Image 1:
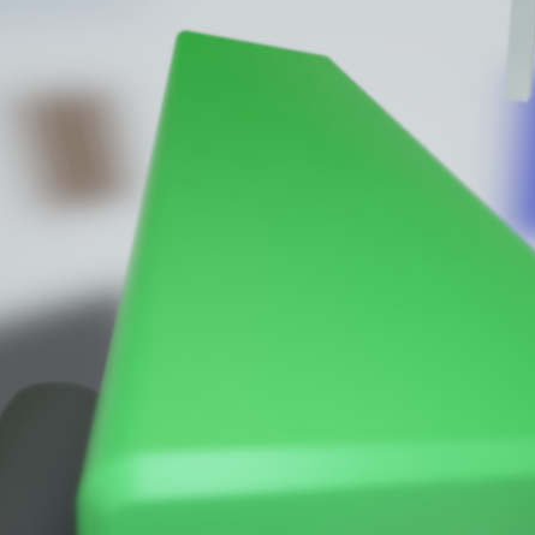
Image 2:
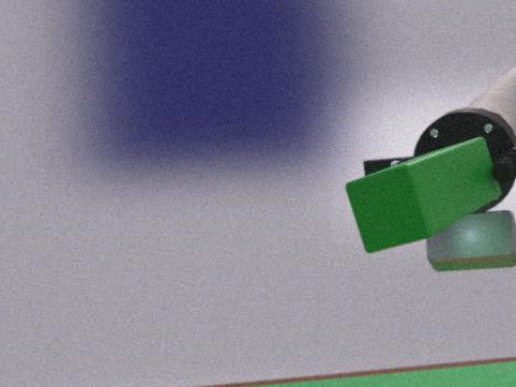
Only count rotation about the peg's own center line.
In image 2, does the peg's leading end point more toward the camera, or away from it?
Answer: Toward

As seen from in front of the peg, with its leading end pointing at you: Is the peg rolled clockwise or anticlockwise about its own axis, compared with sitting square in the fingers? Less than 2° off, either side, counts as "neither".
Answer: Anticlockwise

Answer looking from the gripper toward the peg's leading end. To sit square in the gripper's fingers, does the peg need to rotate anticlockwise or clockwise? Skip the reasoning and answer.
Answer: Anticlockwise
